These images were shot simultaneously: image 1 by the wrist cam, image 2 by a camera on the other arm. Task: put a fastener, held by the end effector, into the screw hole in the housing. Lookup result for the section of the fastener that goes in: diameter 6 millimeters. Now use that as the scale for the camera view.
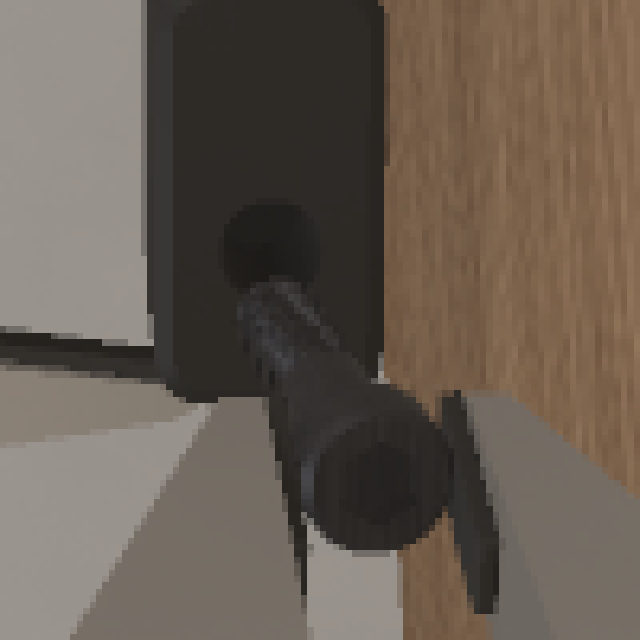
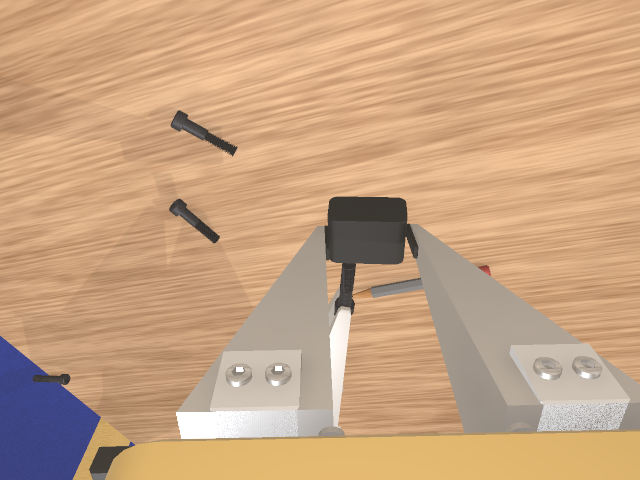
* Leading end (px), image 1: [276, 318]
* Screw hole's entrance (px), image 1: [271, 251]
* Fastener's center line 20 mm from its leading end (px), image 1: [335, 413]
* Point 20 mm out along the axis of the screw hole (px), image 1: [293, 316]
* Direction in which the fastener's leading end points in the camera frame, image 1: [-0.14, -0.35, 0.93]
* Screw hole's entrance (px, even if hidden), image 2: [357, 252]
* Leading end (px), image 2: [349, 264]
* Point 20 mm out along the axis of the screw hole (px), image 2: [356, 287]
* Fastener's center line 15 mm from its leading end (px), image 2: [346, 286]
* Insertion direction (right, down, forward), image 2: [-0.03, -0.78, -0.63]
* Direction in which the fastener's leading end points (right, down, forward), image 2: [0.03, -0.69, -0.72]
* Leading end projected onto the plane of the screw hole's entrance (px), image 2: [349, 252]
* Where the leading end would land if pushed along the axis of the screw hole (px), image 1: [270, 296]

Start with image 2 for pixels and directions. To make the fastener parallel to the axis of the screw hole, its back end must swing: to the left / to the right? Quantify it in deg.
4° right

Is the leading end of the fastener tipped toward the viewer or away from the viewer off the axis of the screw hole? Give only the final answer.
Toward

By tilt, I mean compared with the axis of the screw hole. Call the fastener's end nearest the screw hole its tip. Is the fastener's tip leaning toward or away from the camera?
It's leaning toward the camera.

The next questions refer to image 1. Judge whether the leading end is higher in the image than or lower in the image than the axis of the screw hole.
Lower
